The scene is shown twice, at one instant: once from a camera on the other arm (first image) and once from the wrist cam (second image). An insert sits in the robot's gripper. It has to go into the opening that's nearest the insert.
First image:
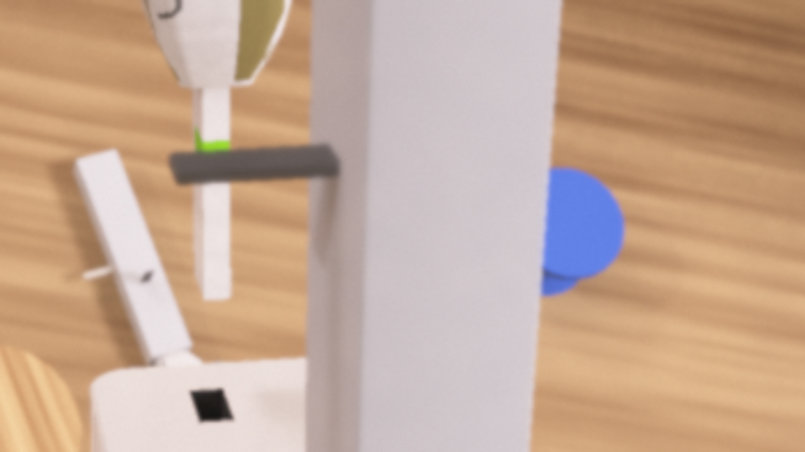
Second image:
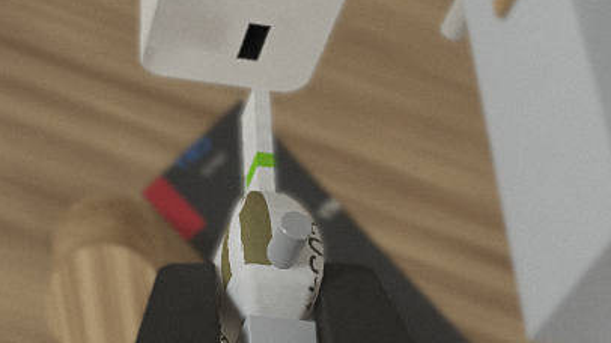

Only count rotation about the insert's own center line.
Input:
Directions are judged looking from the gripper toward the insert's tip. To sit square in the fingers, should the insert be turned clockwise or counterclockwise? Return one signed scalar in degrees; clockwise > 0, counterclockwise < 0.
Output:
-12

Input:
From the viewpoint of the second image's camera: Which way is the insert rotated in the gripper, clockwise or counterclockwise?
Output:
clockwise

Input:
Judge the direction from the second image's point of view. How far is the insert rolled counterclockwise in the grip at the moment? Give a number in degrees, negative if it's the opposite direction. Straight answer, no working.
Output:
-12
